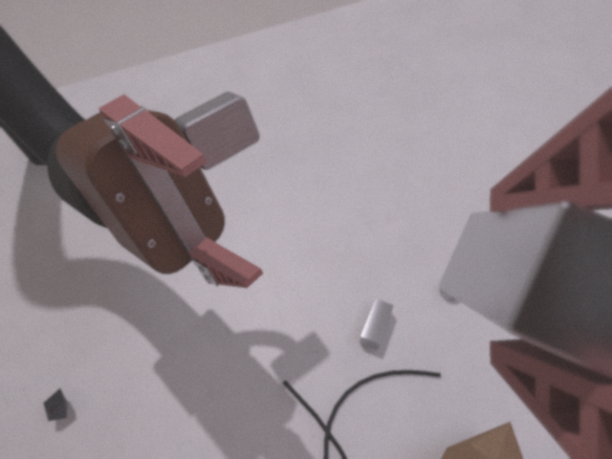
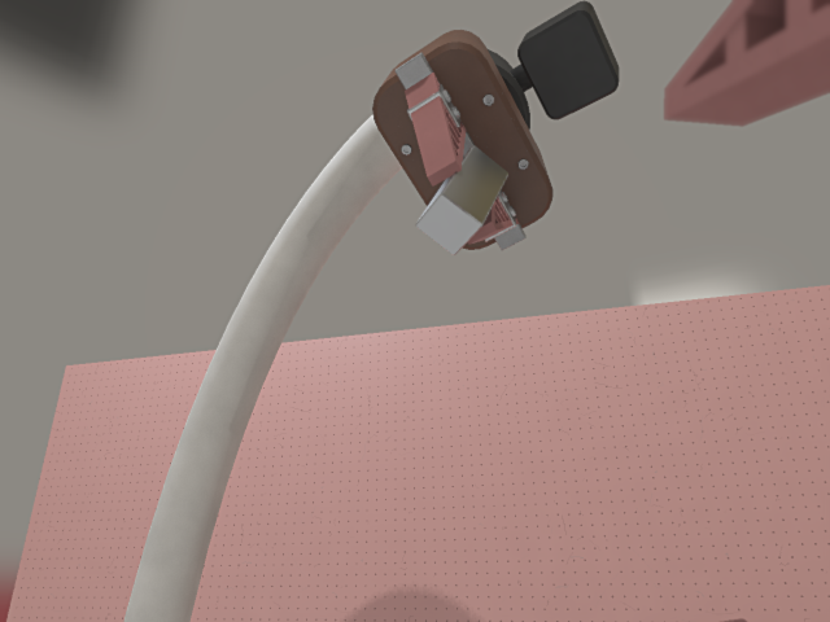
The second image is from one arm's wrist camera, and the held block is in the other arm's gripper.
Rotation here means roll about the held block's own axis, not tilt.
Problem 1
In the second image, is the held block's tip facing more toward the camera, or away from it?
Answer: Toward

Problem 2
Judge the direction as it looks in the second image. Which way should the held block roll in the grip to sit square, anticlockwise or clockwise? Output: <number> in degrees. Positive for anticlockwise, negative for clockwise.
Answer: -23

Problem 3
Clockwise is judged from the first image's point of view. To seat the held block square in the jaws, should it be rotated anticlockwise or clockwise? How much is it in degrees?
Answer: 23° anticlockwise
